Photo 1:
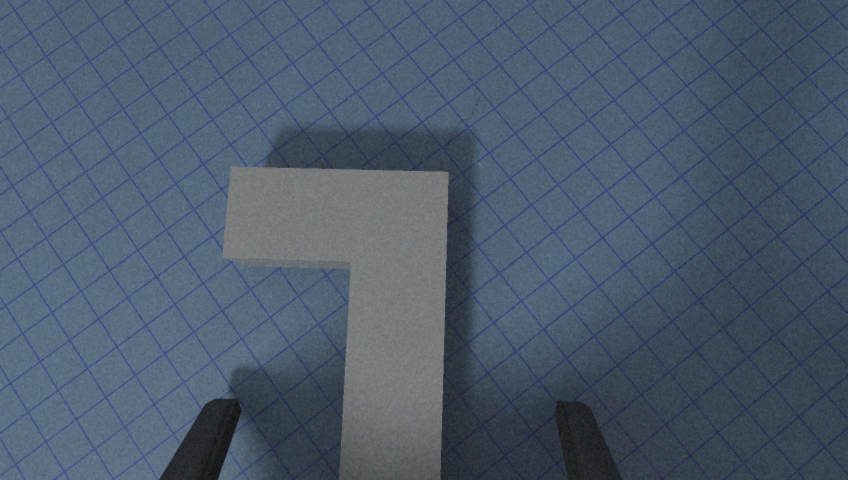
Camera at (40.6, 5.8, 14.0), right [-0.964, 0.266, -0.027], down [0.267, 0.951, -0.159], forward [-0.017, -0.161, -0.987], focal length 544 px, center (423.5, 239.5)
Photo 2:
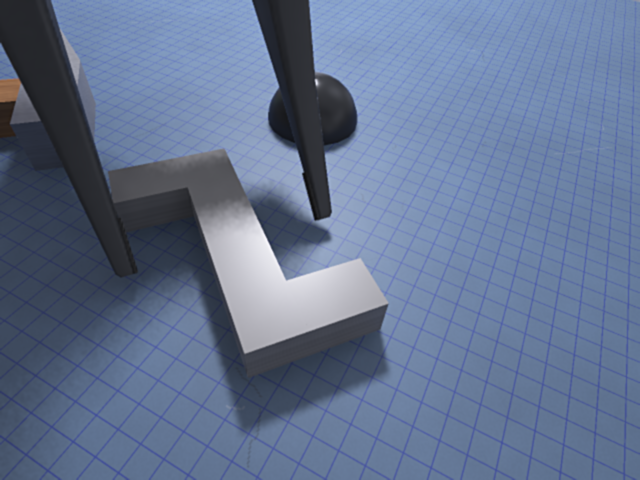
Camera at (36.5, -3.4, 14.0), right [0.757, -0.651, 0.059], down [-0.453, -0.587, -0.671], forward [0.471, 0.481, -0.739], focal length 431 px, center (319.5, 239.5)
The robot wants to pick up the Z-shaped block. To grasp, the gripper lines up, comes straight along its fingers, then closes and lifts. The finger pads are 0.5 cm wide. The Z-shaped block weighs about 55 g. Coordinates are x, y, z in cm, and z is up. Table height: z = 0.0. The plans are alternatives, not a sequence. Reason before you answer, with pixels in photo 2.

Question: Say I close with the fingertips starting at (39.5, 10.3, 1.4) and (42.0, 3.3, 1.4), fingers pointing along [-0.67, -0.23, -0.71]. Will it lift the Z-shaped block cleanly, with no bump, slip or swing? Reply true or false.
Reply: Open fingertips: (136, 214) and (294, 297)
Their height above the table: 1.4 cm
Way in: a finger hits the Z-shaped block at (303, 281).
Answer: false

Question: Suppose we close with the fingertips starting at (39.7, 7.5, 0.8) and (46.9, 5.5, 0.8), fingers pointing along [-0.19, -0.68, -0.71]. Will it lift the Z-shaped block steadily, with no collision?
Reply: Open fingertips: (176, 265) and (348, 215)
Their height above the table: 0.8 cm
Way in: clear.
The fingers overlap it by 1.6 cm from their tips.
Width at the pads: 2.0 cm
Once gripped, the pads press on it head-on.
Weight: about 55 g
Center of mass: (234, 244)
The pads can hold that.
Answer: Yes

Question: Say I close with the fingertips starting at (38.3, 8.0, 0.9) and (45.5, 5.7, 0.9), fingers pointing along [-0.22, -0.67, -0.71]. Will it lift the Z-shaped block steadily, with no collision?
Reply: Open fingertips: (136, 272) and (321, 225)
Their height above the table: 0.9 cm
Way in: clear.
The fingers overlap it by 1.4 cm from their tips.
Width at the pads: 2.1 cm
Once gripped, the pads press on it head-on.
Weight: about 55 g
Center of mass: (234, 244)
The pads can hold that.
Answer: Yes.

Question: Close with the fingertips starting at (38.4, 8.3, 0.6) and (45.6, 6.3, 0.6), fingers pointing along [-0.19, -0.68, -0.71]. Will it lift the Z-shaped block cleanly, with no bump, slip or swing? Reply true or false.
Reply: Open fingertips: (138, 272) and (316, 220)
Their height above the table: 0.6 cm
Way in: clear.
The fingers overlap it by 1.8 cm from their tips.
Width at the pads: 2.1 cm
Once gripped, the pads press on it head-on.
Weight: about 55 g
Center of mass: (234, 244)
The pads can hold that.
Answer: true

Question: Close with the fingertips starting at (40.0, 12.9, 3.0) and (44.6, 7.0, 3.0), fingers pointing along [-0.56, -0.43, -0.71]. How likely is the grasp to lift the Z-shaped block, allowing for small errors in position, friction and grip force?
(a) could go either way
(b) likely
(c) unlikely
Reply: Open fingertips: (109, 147) and (286, 179)
Their height above the table: 3.0 cm
Way in: clear.
Between the pads: nothing. They close 1.5 cm short of it.
Answer: c
